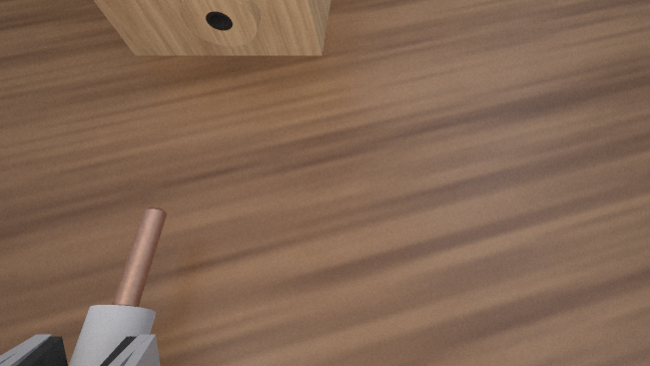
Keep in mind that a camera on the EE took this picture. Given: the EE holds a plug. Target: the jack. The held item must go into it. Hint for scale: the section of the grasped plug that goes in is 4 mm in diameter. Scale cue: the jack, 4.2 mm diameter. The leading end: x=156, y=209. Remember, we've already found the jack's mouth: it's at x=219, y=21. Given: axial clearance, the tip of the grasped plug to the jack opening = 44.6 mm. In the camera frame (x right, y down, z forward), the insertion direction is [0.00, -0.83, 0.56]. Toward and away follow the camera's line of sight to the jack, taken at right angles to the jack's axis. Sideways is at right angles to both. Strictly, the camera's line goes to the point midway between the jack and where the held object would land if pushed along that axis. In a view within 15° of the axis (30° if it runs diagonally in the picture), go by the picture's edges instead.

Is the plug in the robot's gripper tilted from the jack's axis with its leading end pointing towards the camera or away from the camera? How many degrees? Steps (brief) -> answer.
If it were straight, the plug would be seen about 70° from end-on
It's seen about 72° from end-on
Its tail end leans 72 - 70 = 2° away from the camera, so its leading end points towards the camera
Final answer: 2° towards
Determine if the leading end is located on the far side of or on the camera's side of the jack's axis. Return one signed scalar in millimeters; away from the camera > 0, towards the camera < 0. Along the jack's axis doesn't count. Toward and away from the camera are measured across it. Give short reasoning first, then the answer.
Leading end at x=156, y=209, jack at x=219, y=21
Gap along the axis ≈ 44.6 mm
Pushed straight in, it lands at x=214, y=40
Its miss has a component of 19.4 px away from the camera
Scale that way ≈ 2.74 px/mm
Offset = 19.4 / 2.74 = 7.1 mm
Final answer: +7.1
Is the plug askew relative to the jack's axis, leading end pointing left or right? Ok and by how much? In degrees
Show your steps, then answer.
Leading end at x=156, y=209
20 mm back along its center line: x=119, y=322
If it were straight, that would be at x=117, y=322
The difference has a component of 2.6 px right
At about 6.84 px/mm, that's 2.6 / 6.84 = 0.4 mm
Its tail end leans asin(0.4 / 20) = 1° that way, so its leading end points left
Final answer: 1° left
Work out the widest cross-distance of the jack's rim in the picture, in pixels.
20
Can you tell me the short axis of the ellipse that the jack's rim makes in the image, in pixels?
12
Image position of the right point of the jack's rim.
x=228, y=24
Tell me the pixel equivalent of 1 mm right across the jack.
4.8
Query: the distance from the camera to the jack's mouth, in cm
11.9 cm
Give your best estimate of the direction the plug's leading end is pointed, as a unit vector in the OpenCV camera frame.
[0.00, -0.85, 0.52]
